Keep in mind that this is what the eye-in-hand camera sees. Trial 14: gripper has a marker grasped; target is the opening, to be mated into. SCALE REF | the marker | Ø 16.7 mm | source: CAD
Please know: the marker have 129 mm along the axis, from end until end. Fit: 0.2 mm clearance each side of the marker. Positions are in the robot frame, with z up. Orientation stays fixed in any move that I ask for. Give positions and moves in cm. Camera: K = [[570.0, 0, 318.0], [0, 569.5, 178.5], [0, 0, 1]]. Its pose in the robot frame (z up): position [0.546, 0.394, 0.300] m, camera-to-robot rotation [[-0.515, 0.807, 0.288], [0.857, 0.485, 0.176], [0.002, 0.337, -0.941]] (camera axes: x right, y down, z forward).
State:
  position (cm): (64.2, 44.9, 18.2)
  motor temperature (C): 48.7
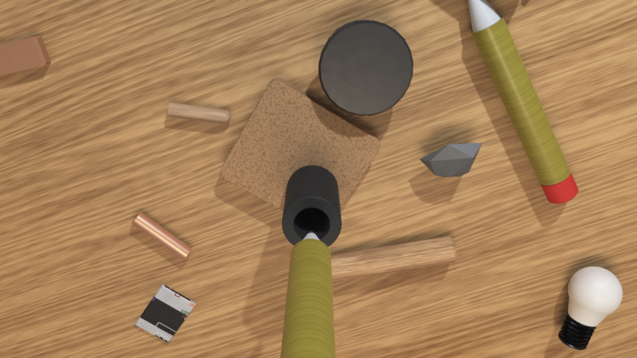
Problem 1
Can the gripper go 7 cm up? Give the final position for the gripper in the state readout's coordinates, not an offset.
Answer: (64.2, 44.9, 25.2)
